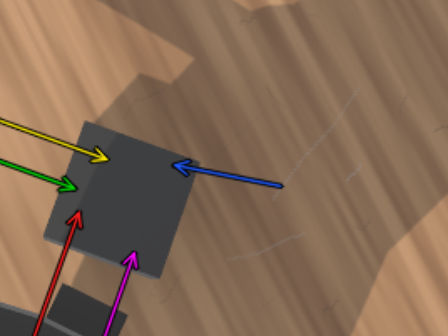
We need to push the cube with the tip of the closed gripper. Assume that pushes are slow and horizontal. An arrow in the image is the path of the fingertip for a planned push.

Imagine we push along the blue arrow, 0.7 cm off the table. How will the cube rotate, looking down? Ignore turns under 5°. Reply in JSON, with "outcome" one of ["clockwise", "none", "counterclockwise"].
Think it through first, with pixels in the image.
The push goes from [281, 186] to [175, 165].
In the image, it goes mostly left.
The center of mass is at [118, 202].
The push's line passes above the center of mass.
Pushing left, above the center of mass, turns it counterclockwise.
Answer: {"outcome": "counterclockwise"}
